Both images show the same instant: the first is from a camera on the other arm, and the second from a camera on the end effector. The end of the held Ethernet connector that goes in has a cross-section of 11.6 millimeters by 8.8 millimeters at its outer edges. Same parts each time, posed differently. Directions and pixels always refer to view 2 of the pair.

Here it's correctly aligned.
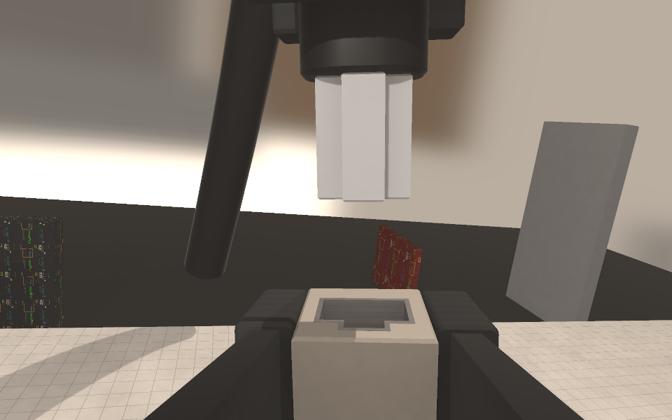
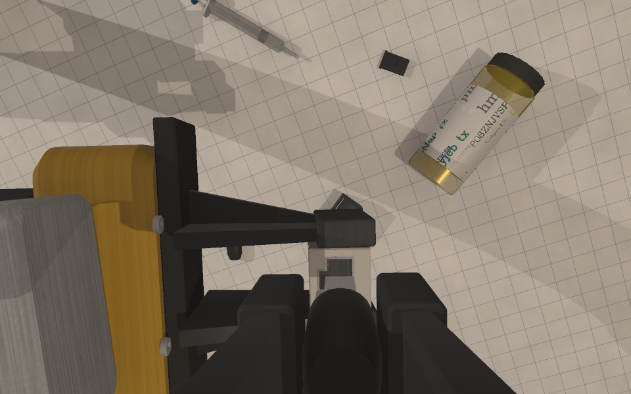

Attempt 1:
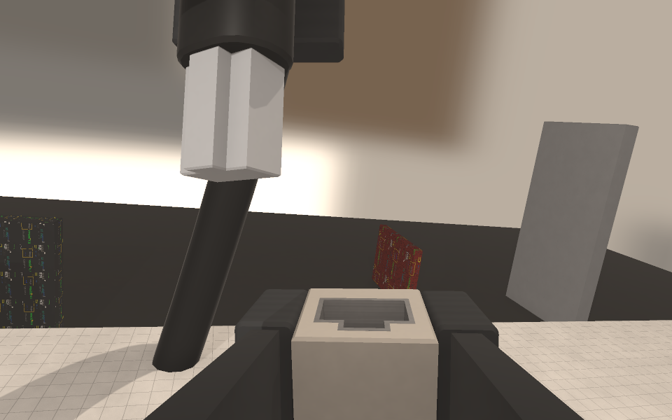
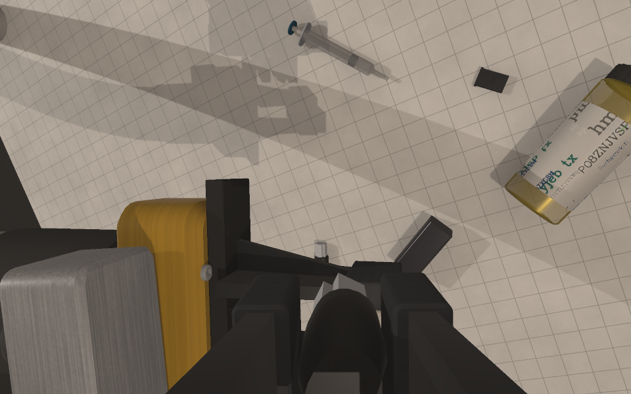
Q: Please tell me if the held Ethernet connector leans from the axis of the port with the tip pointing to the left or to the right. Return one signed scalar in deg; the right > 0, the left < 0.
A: -15.8
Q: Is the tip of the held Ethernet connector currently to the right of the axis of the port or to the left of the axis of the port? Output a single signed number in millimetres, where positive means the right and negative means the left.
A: -1.5
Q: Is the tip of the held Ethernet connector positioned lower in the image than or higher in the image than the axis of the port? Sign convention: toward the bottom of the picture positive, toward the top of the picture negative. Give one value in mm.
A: -17.5
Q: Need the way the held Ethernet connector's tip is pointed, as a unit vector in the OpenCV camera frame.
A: [0.05, -0.08, 1.00]
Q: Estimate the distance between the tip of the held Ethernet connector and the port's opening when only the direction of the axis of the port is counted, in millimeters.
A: 19.0 mm

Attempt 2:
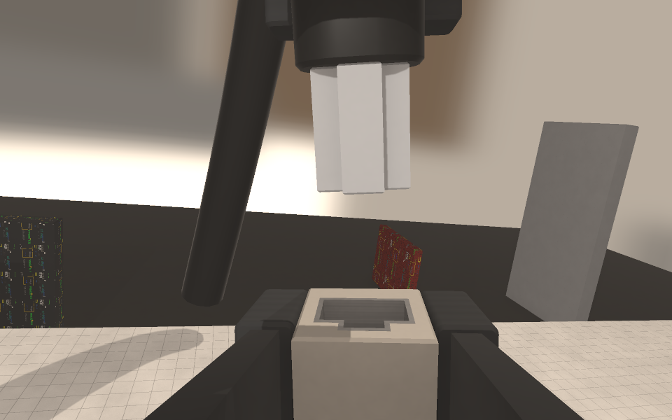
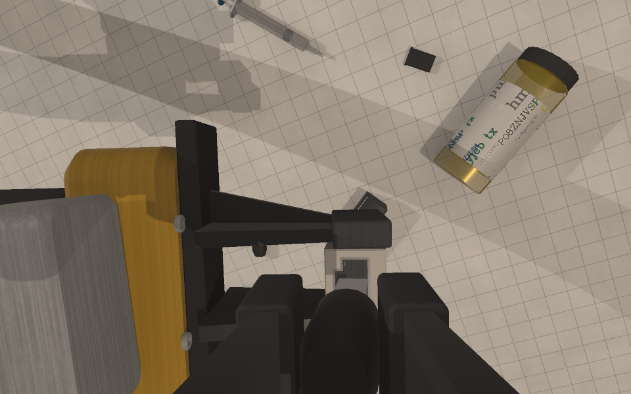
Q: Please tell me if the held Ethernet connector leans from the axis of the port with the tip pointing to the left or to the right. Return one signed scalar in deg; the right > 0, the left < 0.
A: +3.0
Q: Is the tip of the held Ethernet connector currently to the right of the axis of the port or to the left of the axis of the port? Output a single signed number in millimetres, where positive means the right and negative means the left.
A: 0.0
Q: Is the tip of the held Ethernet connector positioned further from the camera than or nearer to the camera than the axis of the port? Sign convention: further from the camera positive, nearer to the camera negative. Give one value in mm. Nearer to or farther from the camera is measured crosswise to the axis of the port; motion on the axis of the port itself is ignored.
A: 0.0
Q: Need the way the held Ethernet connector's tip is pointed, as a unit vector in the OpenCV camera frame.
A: [0.17, -0.06, 0.98]
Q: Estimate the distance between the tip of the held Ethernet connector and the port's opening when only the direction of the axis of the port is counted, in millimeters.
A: 17.4 mm

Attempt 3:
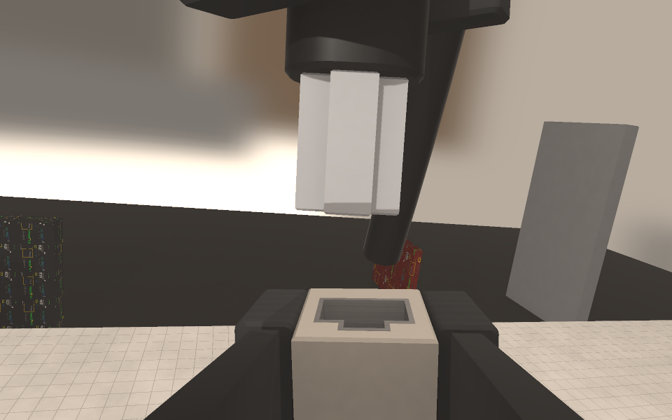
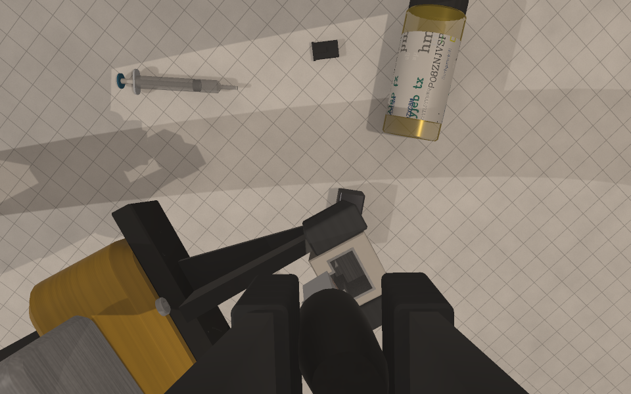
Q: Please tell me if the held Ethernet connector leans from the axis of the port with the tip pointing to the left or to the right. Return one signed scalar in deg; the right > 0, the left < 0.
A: -5.2
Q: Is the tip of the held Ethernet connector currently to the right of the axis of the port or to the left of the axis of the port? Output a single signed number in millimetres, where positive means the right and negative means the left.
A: -6.4
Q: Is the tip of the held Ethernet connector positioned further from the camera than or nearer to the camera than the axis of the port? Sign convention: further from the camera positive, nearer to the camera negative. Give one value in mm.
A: +0.5
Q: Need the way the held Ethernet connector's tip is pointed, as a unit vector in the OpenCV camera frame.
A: [-0.06, -0.11, 0.99]
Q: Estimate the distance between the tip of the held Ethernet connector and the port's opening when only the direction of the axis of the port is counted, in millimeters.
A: 15.3 mm
